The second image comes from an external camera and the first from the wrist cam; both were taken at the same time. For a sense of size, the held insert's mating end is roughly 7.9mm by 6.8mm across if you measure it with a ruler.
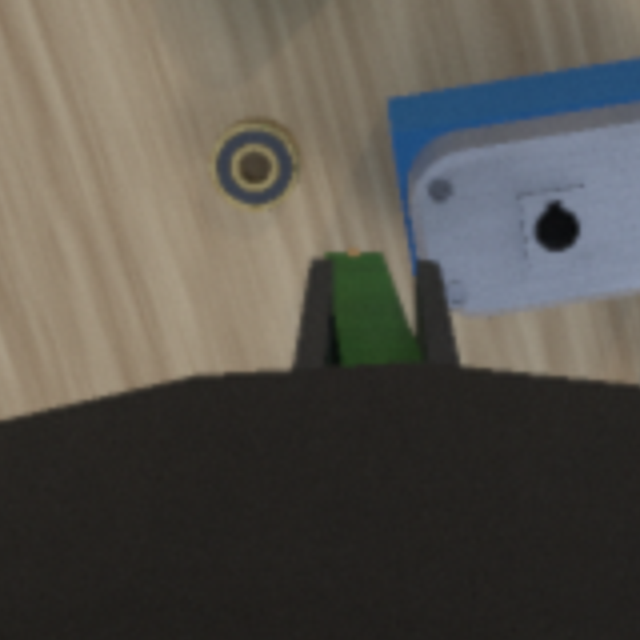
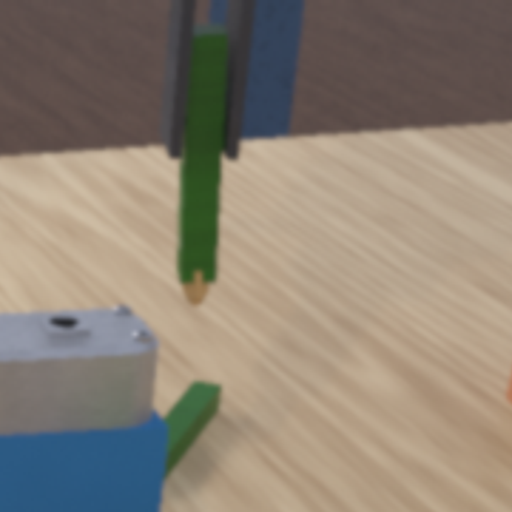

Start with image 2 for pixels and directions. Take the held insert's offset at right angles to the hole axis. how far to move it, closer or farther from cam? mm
closer, 11 mm
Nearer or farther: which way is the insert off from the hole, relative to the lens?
Farther
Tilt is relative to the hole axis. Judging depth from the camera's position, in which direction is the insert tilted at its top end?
Toward the camera's position
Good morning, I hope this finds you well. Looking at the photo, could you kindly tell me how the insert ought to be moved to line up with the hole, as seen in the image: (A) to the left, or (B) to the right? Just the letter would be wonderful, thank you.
A
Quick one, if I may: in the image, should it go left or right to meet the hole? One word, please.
left
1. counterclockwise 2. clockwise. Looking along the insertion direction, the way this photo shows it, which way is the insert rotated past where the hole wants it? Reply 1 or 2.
2
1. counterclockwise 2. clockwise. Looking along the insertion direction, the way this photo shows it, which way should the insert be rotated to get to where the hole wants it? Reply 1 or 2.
1
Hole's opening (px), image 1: (557, 229)
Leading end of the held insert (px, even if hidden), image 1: (350, 269)
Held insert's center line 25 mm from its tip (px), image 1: (359, 306)
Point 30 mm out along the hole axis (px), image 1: (586, 278)
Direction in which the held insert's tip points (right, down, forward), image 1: [-0.06, -0.20, 0.98]
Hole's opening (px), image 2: (64, 321)
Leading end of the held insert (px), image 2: (195, 303)
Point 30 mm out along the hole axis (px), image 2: (71, 207)
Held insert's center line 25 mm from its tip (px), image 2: (198, 210)
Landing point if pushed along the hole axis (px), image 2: (194, 315)
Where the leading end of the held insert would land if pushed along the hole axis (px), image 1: (351, 264)
